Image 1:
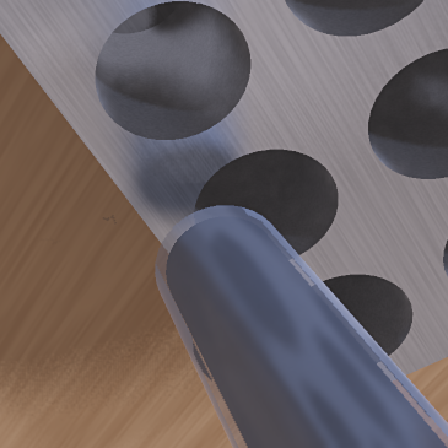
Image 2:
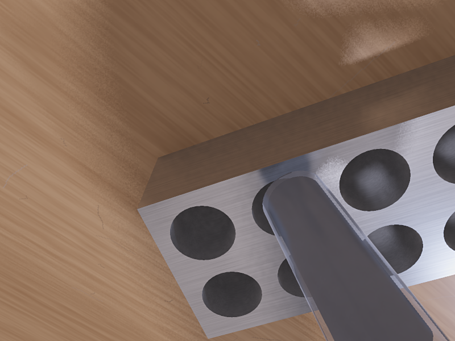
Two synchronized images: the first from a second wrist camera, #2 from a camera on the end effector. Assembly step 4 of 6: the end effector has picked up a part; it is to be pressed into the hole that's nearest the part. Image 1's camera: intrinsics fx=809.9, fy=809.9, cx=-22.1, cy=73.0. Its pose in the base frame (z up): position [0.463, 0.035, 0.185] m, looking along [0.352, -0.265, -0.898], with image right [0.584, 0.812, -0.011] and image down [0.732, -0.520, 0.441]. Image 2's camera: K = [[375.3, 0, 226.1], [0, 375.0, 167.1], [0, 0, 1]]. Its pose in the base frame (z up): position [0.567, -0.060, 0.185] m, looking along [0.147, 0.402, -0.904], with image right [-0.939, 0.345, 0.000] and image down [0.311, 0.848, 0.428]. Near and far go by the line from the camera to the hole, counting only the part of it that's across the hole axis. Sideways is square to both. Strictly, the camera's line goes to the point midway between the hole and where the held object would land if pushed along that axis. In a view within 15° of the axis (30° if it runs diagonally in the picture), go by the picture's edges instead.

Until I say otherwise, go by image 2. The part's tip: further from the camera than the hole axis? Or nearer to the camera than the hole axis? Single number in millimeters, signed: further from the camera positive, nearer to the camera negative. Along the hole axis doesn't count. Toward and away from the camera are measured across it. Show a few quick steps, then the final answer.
Image 2: tip at [293, 197], hole at [285, 208]
Image 1: tip at [218, 264], hole at [265, 210]
Let g be the gap along the axis, d the offset away from image 2's camera, and s the offset to the right in image 2
s ≈ 4.0 mm
In image 2 it looks -3.2 mm out along the axis: 0.54 g + 0.84 d - 0.02 s = -3.2
In image 1 it looks 5.5 mm out along the axis: 0.64 g - 0.04 d - 0.77 s = 5.5
Solving: g = 12.7 mm, d = -11.9 mm
=> -11.9
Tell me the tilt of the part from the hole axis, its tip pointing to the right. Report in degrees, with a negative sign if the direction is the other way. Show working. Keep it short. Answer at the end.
Tip at [293, 197]
50 mm back along its center line: [362, 307]
If it were straight, that would be at [325, 298]
The difference has a component of 33.8 px to the right
At about 4.06 px/mm, that's 33.8 / 4.06 = 8.3 mm
Its tail end leans asin(8.3 / 50) = 10° that way, so its tip points to the left
=> -10
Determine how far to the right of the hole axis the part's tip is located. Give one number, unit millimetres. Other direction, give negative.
4.0
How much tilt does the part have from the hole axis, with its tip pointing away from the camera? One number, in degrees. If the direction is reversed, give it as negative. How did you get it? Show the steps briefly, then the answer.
Tip at [293, 197]
50 mm back along its center line: [362, 307]
If it were straight, that would be at [325, 298]
The difference has a component of 20.8 px further from the camera
At about 2.92 px/mm, that's 20.8 / 2.92 = 7.1 mm
Its tail end leans asin(7.1 / 50) = 8° that way, so its tip points nearer to the camera
=> -8
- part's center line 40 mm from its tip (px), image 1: [307, 399]
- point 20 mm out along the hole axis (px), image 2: [293, 237]
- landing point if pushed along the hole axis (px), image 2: [288, 181]
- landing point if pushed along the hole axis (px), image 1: [202, 222]
